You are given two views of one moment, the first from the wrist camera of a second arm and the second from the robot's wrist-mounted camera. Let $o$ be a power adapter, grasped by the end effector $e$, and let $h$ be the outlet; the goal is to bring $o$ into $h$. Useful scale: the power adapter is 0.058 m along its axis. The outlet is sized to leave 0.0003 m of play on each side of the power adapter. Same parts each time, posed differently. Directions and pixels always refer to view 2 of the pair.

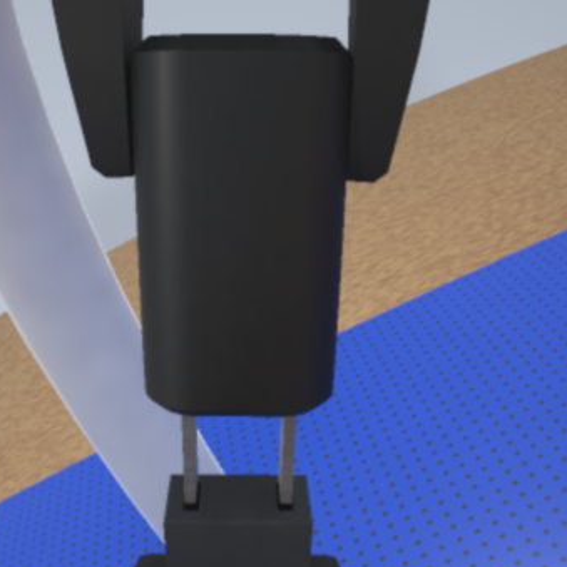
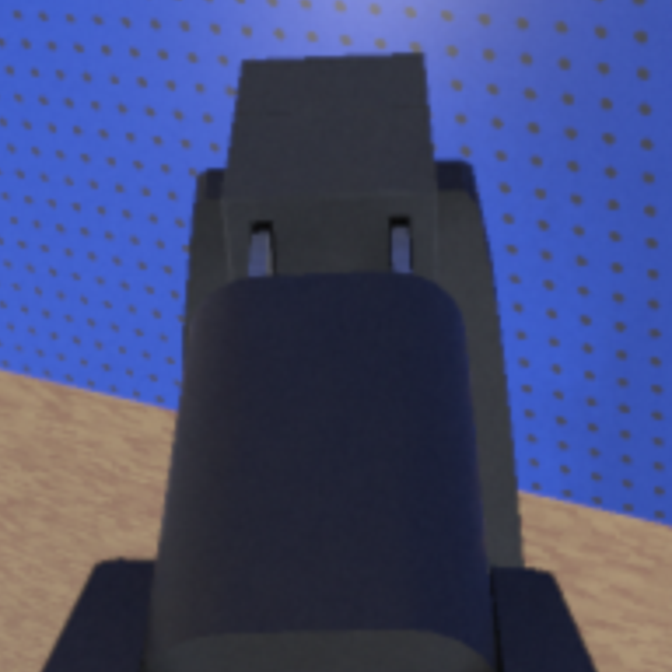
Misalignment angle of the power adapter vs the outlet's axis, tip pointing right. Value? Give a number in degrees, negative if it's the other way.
0
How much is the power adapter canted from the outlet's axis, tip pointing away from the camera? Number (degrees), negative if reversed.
0
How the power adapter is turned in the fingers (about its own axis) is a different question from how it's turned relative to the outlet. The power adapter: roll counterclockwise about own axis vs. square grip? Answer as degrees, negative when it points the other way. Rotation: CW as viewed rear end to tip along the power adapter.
4

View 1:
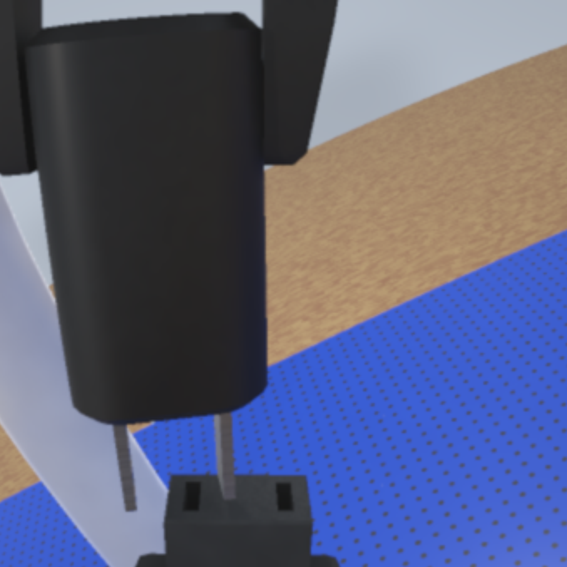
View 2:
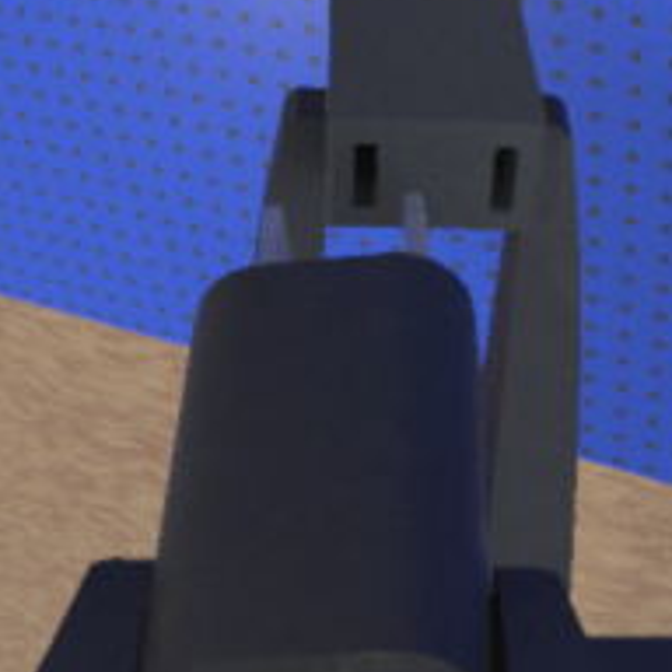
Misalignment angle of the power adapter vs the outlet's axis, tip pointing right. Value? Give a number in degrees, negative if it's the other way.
2
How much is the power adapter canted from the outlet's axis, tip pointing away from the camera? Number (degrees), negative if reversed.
-2
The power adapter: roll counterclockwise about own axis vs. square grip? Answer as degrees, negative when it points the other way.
9
